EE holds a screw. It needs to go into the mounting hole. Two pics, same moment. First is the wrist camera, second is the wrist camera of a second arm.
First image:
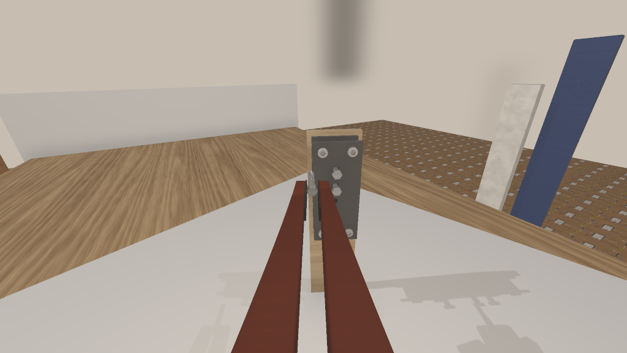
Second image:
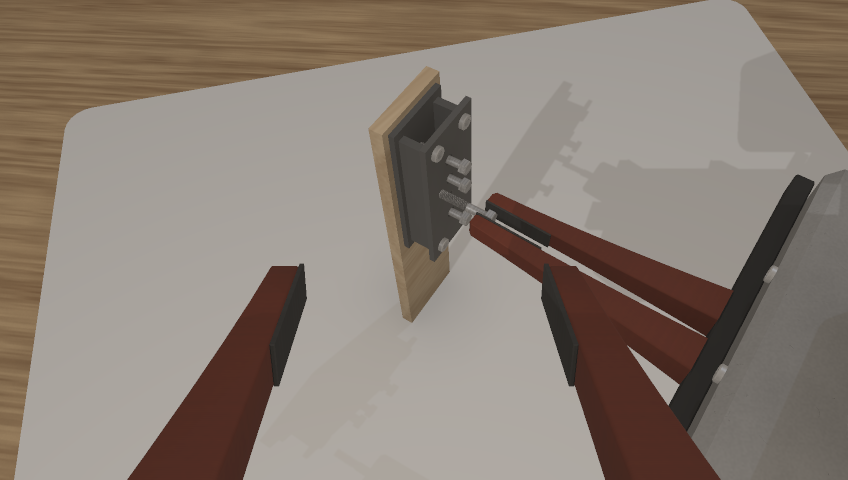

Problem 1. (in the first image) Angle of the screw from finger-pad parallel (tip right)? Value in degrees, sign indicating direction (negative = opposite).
-2
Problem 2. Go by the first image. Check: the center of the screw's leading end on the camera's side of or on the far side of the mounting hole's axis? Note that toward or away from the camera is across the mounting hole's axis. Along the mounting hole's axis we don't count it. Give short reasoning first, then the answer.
The first image: tip at (310, 173), mounting hole at (334, 201)
The second image: tip at (441, 193), mounting hole at (450, 195)
Let g be the gap along the axis, d the offset away from the first image's camera, and s the offset to the right in the first image
s ≈ -10.3 mm
In the first image it looks -16.8 mm out along the axis: 0.51 g + 0.86 d + 0.06 s = -16.8
In the second image it looks -2.9 mm out along the axis: 0.94 g + 0.32 d + 0.13 s = -2.9
Solving: g = 5.9 mm, d = -22.3 mm
Answer: Camera's side
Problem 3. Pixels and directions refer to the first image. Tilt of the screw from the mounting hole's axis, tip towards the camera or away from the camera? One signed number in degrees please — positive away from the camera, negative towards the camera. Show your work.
If it were straight, the screw would be seen about 23° from end-on
It's seen about 25° from end-on
Its back end leans 25 - 23 = 2° away from the camera, so its tip points towards the camera
Answer: -2
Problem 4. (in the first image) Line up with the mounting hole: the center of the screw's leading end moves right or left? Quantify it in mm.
Right, 10.3 mm
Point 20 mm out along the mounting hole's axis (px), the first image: (339, 221)
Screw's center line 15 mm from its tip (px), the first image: (312, 187)
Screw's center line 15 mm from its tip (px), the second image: (481, 214)
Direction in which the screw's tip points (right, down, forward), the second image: [-0.84, -0.45, 0.31]
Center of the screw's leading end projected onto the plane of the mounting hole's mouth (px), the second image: (425, 185)
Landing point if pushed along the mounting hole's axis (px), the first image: (310, 169)
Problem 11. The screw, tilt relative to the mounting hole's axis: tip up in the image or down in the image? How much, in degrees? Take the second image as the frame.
Up, 1 deg
